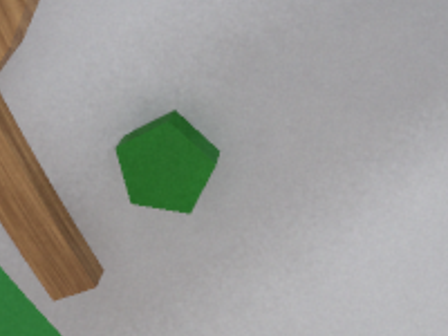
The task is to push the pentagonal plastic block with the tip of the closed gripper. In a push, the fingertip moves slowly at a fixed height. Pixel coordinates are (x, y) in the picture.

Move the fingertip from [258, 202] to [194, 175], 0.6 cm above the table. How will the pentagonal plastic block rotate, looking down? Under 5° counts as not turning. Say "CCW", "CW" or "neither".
neither
